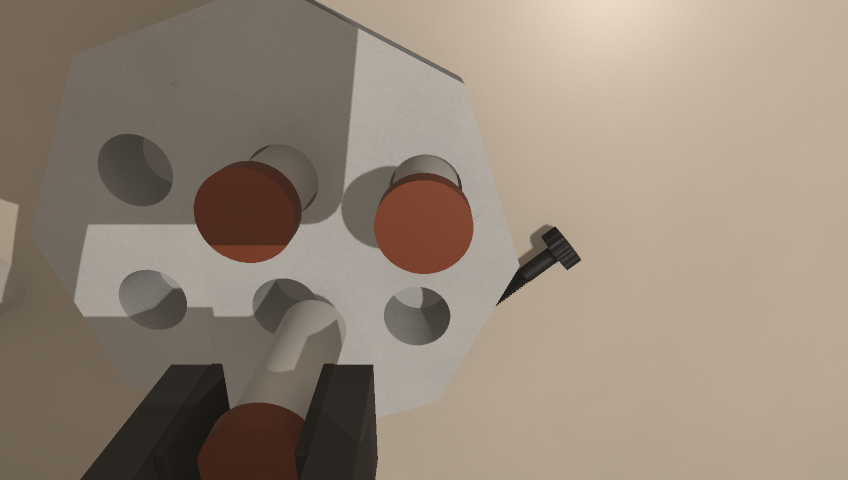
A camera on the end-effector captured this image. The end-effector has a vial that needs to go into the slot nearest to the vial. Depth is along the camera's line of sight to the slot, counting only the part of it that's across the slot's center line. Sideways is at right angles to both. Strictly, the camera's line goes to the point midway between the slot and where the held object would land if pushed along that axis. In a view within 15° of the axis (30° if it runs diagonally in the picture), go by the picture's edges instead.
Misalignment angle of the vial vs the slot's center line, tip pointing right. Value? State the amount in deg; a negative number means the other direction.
0
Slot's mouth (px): [285, 308]
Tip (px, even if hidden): [315, 326]
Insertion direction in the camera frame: [0.00, -0.37, 0.93]
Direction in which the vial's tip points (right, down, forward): [0.01, -0.37, 0.93]
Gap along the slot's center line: 6.1 mm
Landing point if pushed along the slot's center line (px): [319, 314]
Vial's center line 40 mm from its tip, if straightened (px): [269, 439]
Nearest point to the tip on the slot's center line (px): [279, 320]
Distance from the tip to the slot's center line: 8.9 mm
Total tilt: 0 degrees
